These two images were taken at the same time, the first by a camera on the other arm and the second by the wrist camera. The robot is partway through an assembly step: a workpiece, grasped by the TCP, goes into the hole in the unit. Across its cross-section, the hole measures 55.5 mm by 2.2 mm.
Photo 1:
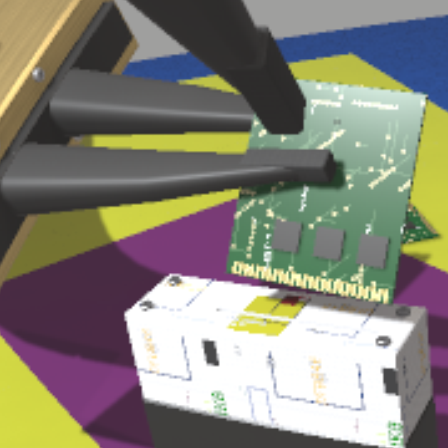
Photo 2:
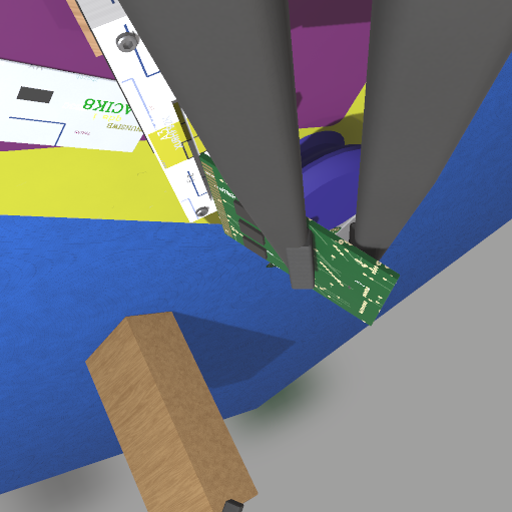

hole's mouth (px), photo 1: (295, 320)
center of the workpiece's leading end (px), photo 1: (306, 288)
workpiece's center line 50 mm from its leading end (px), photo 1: (334, 124)
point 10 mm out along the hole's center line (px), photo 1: (291, 292)
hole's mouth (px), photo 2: (197, 157)
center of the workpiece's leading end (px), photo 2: (214, 198)
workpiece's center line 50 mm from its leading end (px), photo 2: (349, 282)
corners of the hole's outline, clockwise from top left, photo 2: (171, 101), (179, 98), (216, 198), (210, 200)
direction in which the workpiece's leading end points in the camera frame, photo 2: [-0.84, -0.53, 0.09]
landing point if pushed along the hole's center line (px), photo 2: (198, 167)
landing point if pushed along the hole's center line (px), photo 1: (310, 324)
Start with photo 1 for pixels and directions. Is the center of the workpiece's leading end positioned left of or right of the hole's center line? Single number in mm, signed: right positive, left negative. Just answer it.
4.6
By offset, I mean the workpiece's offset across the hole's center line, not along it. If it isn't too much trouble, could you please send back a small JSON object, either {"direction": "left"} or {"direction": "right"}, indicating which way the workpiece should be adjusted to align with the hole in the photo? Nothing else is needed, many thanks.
{"direction": "left"}
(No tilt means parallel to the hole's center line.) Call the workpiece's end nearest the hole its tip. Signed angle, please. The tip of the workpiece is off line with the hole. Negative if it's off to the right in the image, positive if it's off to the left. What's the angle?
16°
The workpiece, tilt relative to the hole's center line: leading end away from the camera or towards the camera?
towards
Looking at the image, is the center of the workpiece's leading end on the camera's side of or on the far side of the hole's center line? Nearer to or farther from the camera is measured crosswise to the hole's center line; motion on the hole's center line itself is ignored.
camera's side
